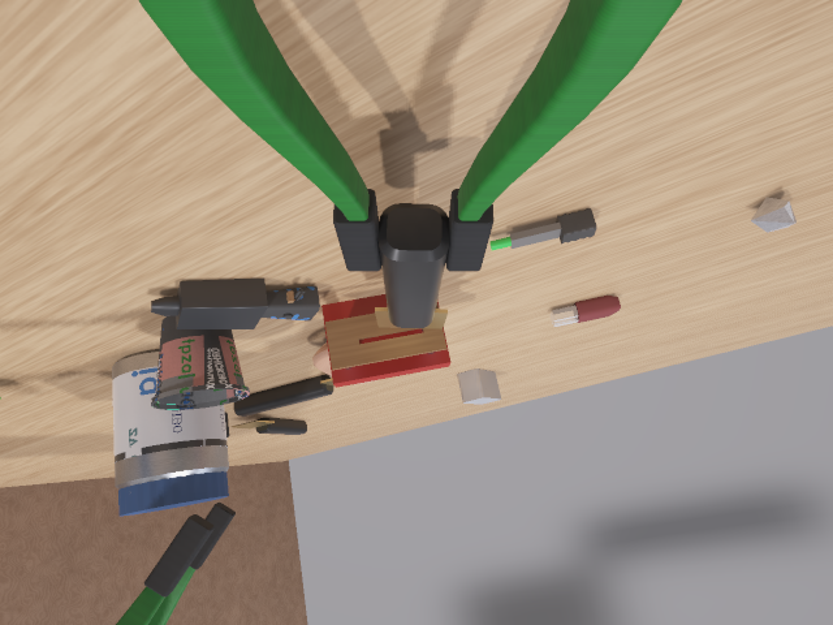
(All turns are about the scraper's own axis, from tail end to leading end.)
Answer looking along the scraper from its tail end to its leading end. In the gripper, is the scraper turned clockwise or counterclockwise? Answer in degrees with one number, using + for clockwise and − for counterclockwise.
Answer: +1.2
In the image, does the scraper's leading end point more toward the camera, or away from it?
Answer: away
